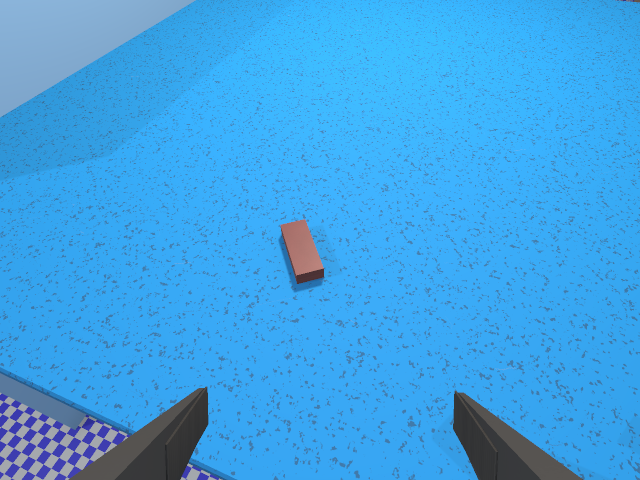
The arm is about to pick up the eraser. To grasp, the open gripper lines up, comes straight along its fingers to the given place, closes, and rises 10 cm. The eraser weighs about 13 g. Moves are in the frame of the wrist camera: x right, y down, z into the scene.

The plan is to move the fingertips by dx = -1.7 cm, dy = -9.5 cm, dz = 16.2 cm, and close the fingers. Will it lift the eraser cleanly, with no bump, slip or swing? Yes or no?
No

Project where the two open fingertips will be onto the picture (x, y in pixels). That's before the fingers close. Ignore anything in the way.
[245, 207] and [364, 207]
